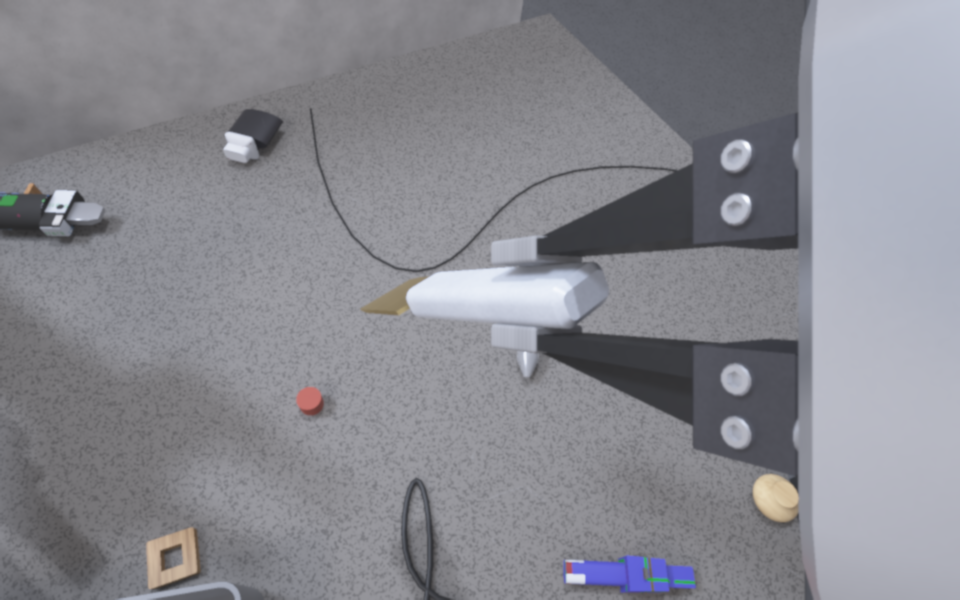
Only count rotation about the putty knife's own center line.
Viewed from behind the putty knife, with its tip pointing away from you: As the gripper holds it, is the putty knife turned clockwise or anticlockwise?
anticlockwise
